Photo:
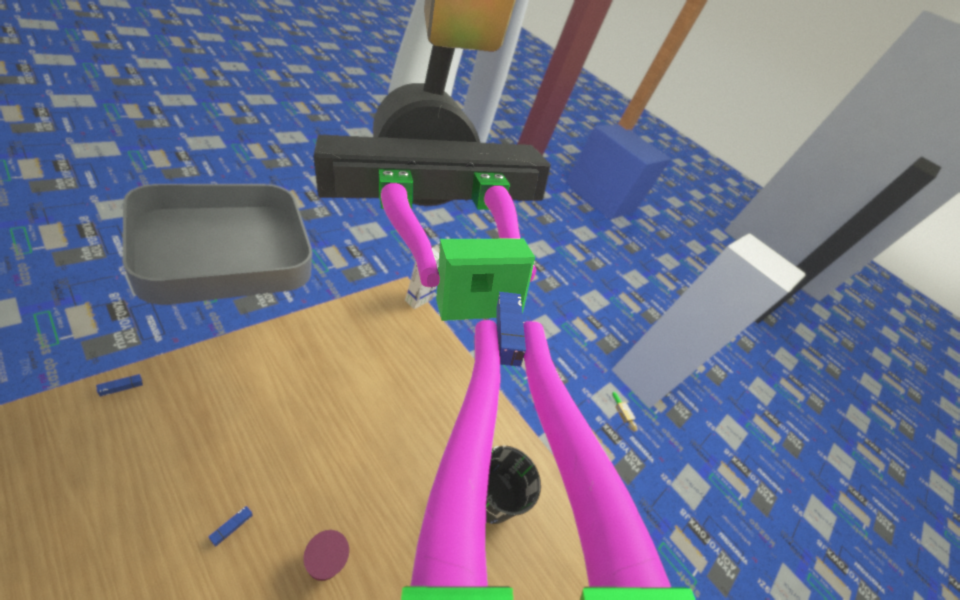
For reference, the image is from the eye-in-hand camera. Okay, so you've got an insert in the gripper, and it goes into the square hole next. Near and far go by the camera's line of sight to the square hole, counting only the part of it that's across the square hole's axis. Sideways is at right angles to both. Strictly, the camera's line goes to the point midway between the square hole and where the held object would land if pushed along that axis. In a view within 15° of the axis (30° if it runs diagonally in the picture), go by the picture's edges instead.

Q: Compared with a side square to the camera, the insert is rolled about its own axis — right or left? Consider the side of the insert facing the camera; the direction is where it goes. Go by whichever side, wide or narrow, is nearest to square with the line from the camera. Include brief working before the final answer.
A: Across its tip, its midline runs from (497,299) to (518,301)
Square to the camera, that would run from (497,301) to (518,299)
So it's rolled about 13° right
Answer: right

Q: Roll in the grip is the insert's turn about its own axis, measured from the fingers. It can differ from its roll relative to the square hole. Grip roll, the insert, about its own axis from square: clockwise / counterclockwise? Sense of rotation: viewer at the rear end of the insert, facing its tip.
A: clockwise

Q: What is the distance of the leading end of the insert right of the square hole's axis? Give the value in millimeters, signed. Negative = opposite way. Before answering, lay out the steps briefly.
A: Tip at (508,300), square hole at (482,283)
Gap along the axis ≈ 13.3 mm
Pushed straight in, it lands at (498,279)
Its miss has a component of 16.2 px right
Scale that way ≈ 2.69 px/mm
Offset = 16.2 / 2.69 = 6.0 mm
Answer: 6.0

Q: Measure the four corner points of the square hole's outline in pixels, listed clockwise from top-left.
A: (472,274), (494,273), (491,291), (470,292)

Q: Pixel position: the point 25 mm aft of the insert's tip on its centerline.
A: (511,351)

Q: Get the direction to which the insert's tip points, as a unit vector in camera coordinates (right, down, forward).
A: [0.02, -0.62, 0.79]

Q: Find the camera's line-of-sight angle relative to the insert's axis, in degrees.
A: 38°

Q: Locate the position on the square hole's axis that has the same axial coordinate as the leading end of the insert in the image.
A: (491,304)

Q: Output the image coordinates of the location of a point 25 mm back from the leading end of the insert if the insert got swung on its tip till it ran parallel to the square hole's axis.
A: (531,349)
